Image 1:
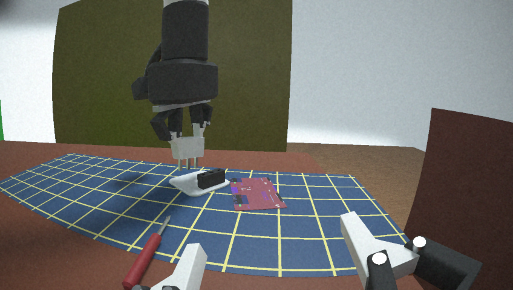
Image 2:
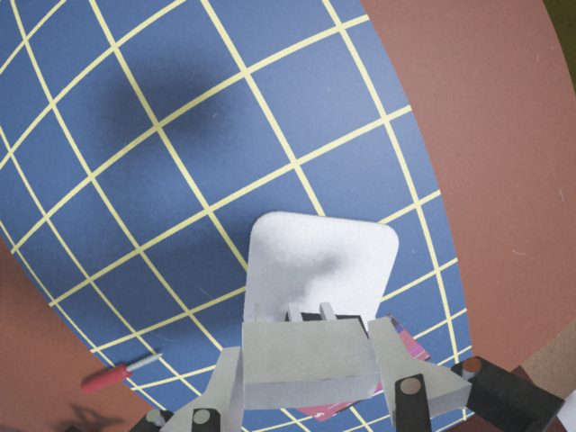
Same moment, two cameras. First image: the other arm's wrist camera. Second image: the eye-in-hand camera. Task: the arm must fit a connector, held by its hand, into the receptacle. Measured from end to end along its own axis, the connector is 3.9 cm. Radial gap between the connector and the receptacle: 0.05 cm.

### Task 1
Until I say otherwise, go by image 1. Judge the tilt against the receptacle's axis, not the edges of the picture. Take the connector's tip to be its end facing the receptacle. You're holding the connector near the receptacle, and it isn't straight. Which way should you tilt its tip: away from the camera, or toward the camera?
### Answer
away
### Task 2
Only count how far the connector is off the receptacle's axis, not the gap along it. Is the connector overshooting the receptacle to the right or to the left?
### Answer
left
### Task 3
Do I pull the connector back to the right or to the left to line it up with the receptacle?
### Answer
right
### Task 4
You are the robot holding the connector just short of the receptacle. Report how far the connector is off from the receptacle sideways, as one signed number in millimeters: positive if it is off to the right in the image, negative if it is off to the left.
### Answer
-28.1 mm
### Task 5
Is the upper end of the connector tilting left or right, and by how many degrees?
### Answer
Right, 4 degrees
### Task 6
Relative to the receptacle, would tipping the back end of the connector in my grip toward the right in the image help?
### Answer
No
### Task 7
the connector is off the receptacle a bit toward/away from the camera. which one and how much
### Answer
away, 7.8 mm
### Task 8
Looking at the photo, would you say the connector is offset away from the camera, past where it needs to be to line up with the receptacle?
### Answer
Yes
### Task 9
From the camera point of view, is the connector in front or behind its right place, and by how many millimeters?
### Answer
Behind, 7.8 mm
